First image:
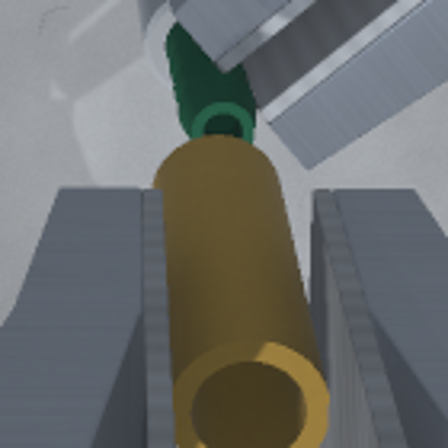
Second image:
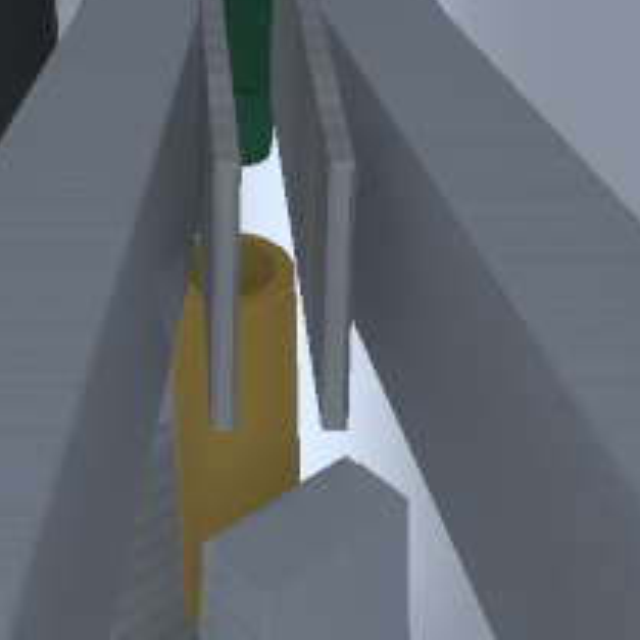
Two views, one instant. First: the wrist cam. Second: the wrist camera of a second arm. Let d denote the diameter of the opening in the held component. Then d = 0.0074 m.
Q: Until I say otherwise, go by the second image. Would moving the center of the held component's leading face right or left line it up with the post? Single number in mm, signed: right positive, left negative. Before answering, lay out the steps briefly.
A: Leading end at [230, 268], post at [235, 149]
Gap along the axis ≈ 11.5 mm
Pushed straight on, it lands at [233, 137]
Its miss has a component of 2.7 px left
Scale that way ≈ 12.93 px/mm
Offset = 2.7 / 12.93 = 0.2 mm
=> 0.2
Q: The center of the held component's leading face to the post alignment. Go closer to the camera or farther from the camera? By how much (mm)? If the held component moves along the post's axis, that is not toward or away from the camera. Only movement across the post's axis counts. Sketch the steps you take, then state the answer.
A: The second image: leading end at [230, 268], post at [235, 149]
The first image: leading end at [215, 193], post at [223, 132]
Let g be the gap along the axis, d the offset away from the second image's camera, and s the offset to the right in the second image
s ≈ -0.2 mm
In the second image it looks 9.2 mm out along the axis: 0.88 g - 0.48 d = 9.2
In the first image it looks -1.8 mm across the axis (right is positive): -0.88 d + 0.48 s = -1.8
Solving: g = 11.5 mm, d = 1.9 mm
=> closer, 1.9 mm
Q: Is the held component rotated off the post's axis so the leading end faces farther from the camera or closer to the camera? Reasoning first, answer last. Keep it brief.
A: Leading end at [230, 268]
20 mm back along its center line: [237, 472]
If it were straight, that would be at [226, 482]
The difference has a component of 10.4 px farther from the camera
At about 8.08 px/mm, that's 10.4 / 8.08 = 1.3 mm
Its back end leans asin(1.3 / 20) = 4° that way, so its leading end points closer to the camera
=> closer
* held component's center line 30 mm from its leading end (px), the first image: [245, 391]
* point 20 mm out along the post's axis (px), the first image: [245, 218]
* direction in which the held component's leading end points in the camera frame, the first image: [-0.01, -0.31, 0.95]
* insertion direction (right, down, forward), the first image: [-0.02, -0.24, 0.97]
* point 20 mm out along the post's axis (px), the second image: [231, 375]
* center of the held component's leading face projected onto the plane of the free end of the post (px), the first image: [205, 145]
